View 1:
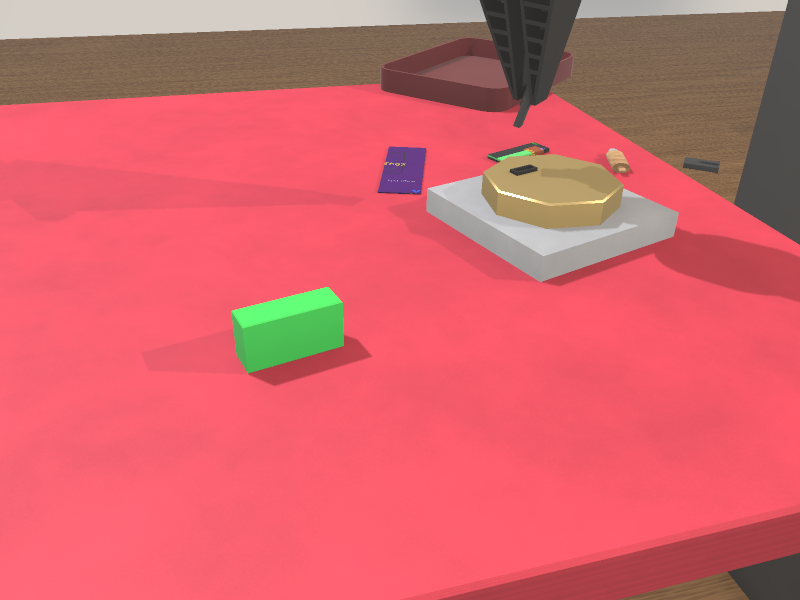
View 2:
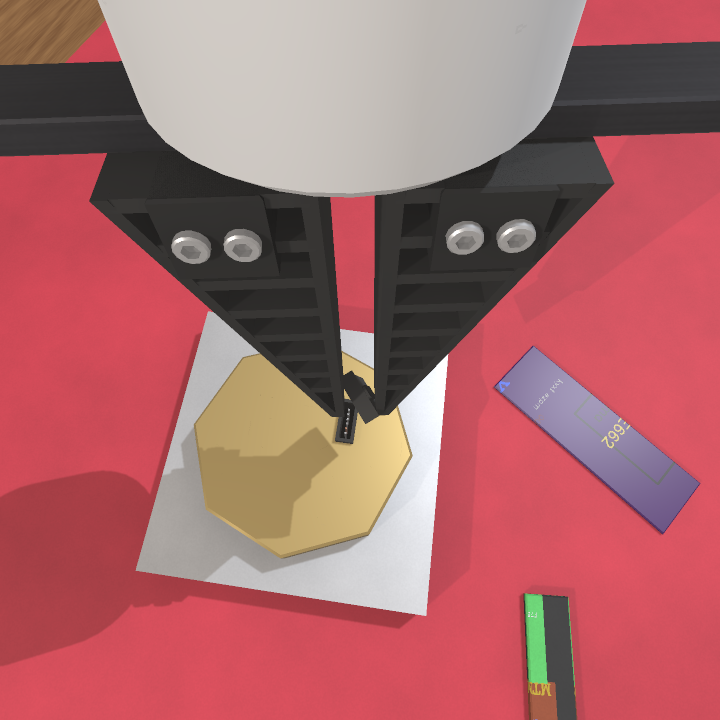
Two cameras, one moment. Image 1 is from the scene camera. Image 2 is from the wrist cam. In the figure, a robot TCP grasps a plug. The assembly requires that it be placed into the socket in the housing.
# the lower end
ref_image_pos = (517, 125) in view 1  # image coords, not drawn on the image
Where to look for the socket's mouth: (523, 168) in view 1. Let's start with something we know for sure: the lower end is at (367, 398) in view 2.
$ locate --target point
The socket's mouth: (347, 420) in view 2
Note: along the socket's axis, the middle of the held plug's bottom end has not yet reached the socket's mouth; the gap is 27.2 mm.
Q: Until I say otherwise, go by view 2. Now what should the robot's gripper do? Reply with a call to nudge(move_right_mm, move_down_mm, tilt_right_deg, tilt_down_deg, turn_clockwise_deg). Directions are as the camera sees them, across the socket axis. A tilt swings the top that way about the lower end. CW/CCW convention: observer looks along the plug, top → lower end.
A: nudge(-7.8, 1.2, 8, -16, 39)
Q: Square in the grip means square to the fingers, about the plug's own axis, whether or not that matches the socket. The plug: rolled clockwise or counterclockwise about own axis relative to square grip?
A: counterclockwise
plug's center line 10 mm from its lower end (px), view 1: (523, 110)
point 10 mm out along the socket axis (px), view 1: (525, 153)
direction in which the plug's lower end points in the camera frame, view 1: [-0.31, 0.85, 0.42]
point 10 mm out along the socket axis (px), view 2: (346, 413)
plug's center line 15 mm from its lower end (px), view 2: (362, 397)
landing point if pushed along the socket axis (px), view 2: (366, 417)
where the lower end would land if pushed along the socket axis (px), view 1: (513, 165)
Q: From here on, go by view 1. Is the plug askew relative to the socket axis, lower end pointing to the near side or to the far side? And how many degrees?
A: 8° to the near side
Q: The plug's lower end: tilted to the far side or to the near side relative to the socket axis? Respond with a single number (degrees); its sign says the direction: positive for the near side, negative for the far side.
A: 8
